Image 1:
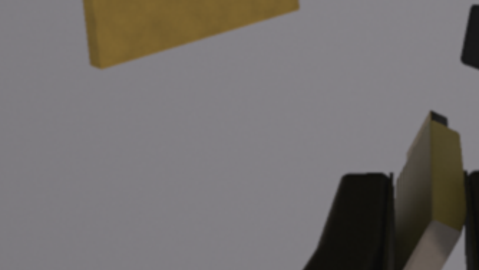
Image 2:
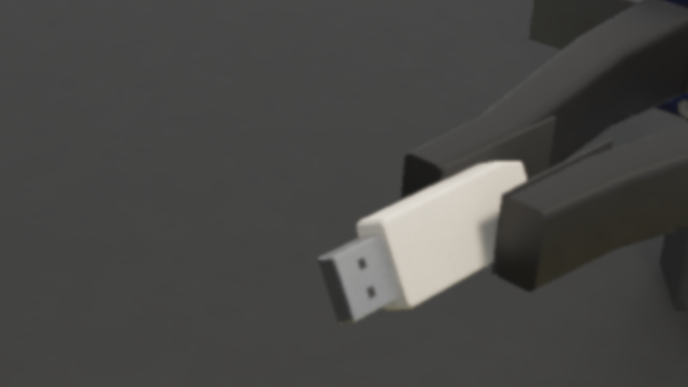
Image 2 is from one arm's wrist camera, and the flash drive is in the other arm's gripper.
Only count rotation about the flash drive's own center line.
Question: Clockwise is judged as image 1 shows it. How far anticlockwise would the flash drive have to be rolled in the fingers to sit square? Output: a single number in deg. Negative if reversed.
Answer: 28
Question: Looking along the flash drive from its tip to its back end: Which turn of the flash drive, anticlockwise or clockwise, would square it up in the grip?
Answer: clockwise
